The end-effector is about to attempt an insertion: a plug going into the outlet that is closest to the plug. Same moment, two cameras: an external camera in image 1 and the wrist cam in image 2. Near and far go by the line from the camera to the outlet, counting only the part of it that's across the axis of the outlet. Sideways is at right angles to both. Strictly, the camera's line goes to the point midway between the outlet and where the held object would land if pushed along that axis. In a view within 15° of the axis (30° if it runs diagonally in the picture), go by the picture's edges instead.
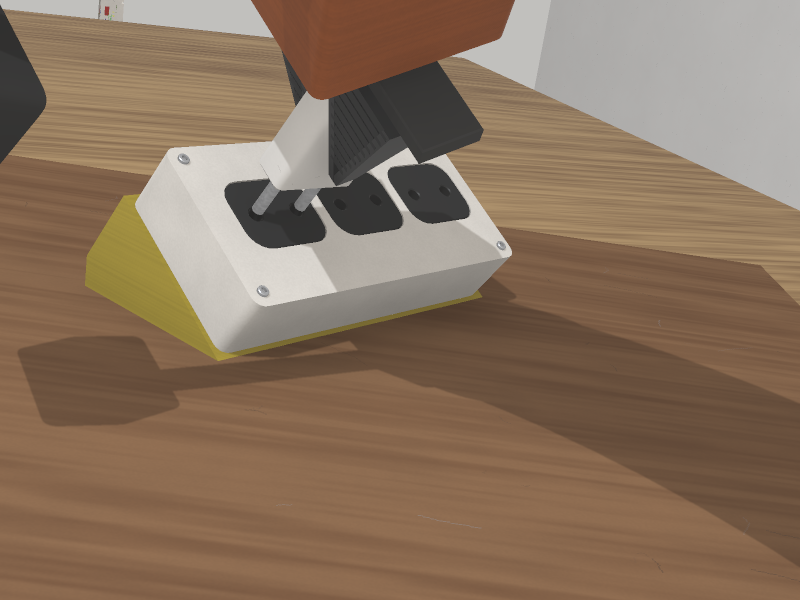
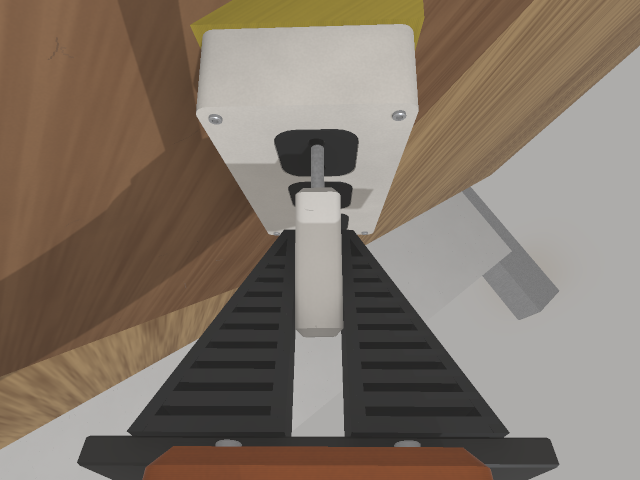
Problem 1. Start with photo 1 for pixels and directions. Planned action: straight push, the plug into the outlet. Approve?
No. Turn the plug 2° counterclockwise, as seen from its back end. Then slide it straight in.

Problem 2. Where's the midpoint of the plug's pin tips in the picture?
(278, 209)

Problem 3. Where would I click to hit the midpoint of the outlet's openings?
(276, 211)

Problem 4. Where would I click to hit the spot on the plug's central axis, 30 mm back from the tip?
(321, 151)

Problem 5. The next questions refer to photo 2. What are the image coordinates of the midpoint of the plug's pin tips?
(317, 159)

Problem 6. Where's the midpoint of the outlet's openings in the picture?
(317, 156)

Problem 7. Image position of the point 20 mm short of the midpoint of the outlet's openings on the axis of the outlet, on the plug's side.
(317, 207)

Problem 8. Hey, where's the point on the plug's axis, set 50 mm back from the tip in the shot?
(318, 295)

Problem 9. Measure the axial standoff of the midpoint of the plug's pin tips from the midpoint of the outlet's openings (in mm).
1.5 mm

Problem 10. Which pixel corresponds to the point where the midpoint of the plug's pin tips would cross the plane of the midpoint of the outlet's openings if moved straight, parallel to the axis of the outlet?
(317, 156)

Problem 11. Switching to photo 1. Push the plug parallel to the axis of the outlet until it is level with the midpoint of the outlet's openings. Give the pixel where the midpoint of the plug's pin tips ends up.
(276, 211)
